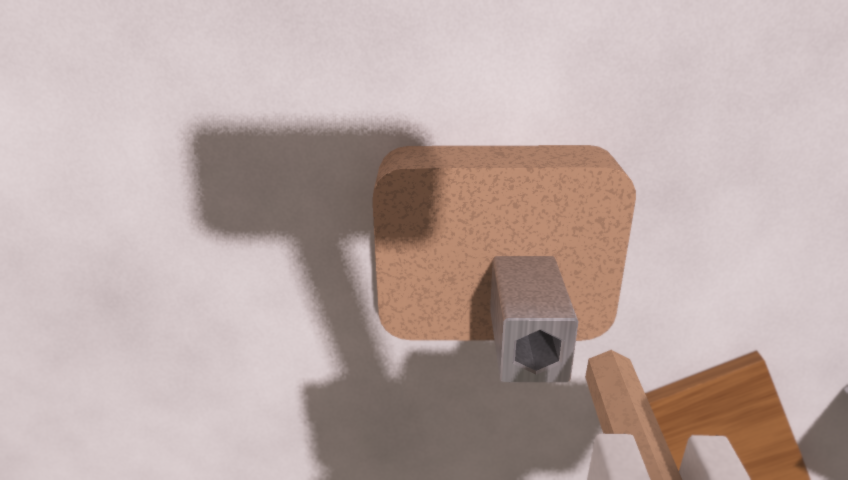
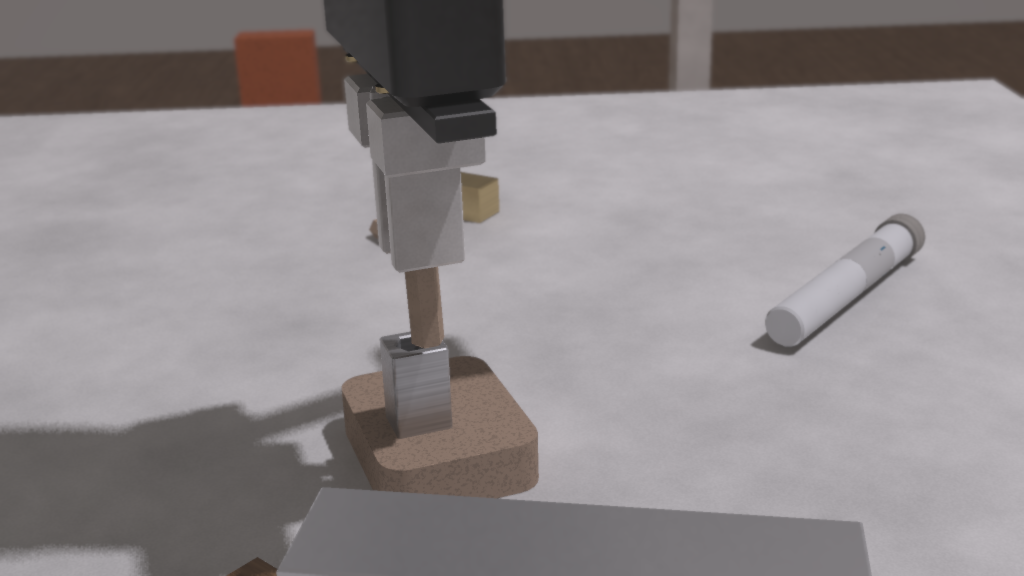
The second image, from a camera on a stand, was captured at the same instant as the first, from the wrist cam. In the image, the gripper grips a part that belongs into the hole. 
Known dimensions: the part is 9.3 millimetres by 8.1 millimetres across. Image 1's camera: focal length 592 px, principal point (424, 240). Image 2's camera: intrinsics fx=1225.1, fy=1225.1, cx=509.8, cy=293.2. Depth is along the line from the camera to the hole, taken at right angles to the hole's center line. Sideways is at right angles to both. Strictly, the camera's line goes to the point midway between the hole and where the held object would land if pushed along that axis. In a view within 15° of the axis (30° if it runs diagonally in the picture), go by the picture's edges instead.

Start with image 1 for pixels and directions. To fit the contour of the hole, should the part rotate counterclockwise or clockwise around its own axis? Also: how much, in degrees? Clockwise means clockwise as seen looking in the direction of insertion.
1° counterclockwise
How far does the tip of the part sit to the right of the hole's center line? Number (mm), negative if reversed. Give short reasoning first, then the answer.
Tip at (606, 365), hole at (538, 352)
Gap along the axis ≈ 5.5 mm
Pushed straight in, it lands at (599, 348)
Its miss has a component of 59.8 px right
Scale that way ≈ 4.94 px/mm
Offset = 59.8 / 4.94 = 12.1 mm
=> 12.1
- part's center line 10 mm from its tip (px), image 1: (620, 402)
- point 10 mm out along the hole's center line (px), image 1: (546, 385)
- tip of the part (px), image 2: (428, 342)
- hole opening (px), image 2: (413, 342)
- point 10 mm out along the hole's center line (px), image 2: (411, 310)
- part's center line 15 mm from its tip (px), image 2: (423, 292)
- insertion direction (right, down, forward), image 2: [0.03, 0.91, 0.41]
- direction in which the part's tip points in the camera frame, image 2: [0.06, 0.91, 0.42]
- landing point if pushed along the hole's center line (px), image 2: (429, 359)
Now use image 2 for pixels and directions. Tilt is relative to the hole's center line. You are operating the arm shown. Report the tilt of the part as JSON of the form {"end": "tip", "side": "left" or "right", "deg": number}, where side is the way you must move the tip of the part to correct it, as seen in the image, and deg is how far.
{"end": "tip", "side": "left", "deg": 2}
